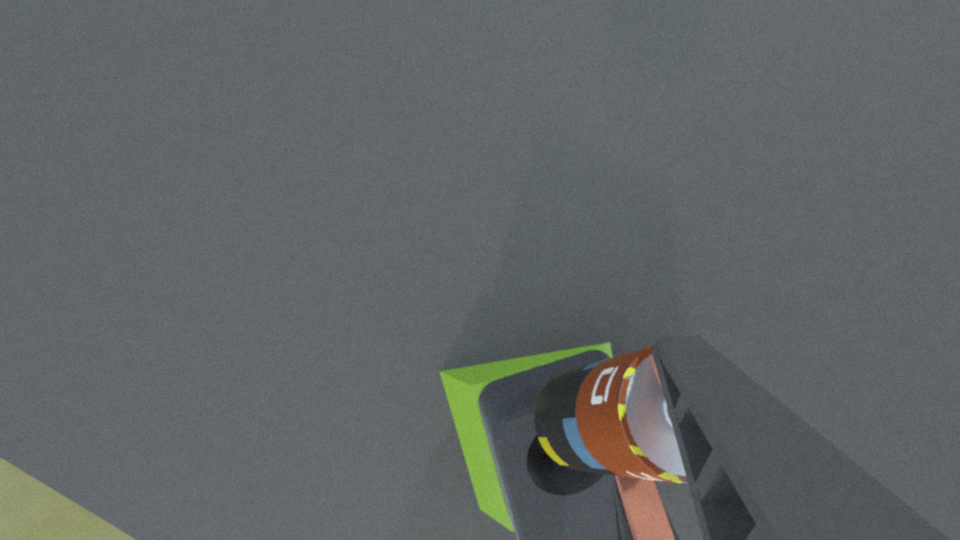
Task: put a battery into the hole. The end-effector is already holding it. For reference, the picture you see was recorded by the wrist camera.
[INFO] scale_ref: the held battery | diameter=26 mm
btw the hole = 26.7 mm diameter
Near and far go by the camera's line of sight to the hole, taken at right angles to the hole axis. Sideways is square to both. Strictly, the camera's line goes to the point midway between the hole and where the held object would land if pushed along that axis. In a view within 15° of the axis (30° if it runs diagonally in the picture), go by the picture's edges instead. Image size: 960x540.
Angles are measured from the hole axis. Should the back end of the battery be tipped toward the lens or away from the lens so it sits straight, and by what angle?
Away from the lens, 25.8°
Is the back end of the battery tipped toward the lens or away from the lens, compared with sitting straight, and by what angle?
Toward the lens, 25.8°
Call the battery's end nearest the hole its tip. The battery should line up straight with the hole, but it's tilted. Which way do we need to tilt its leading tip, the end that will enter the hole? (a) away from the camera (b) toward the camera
b
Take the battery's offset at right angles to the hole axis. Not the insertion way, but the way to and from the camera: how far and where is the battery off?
18 mm too close to the camera
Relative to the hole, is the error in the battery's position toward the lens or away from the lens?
Toward the lens
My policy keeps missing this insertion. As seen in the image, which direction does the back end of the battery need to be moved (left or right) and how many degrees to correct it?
Left, 18.7 degrees
